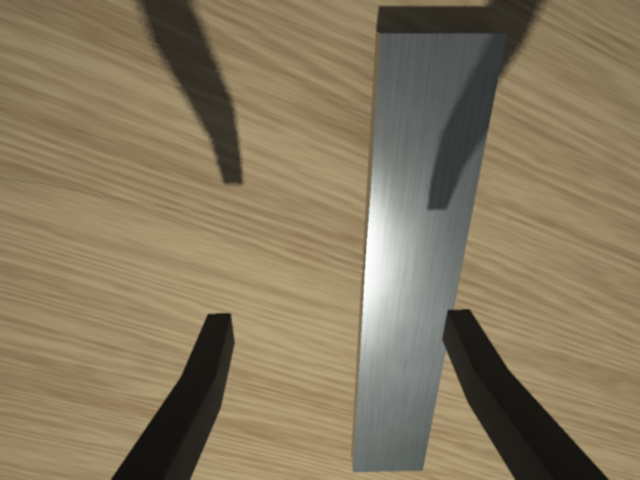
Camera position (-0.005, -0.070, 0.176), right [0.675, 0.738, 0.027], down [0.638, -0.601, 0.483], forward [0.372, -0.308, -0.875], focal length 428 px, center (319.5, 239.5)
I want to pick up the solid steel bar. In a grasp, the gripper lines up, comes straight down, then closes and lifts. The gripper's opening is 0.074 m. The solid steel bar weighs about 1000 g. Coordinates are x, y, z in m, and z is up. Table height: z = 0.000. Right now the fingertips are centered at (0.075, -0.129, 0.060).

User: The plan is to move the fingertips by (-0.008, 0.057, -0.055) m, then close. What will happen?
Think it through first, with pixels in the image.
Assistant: Open fingertips: (332, 154) and (510, 153)
Their height above the table: 0.005 m
Way in: clear.
The fingers overlap it by 0.007 m from their tips.
Width at the pads: 0.043 m
Once gripped, the pads press on it head-on.
Weight: about 1000 g
Center of mass: (405, 307), 0.079 m horizontally from the middle of where it's gripped
That's more twist than the pads can resist.
Answer: It swings in the fingers, since they grip too far from its center of mass.

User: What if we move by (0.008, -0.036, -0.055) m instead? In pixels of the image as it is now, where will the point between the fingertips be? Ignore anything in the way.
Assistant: (287, 303)

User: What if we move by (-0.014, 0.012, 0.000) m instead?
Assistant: (338, 283)
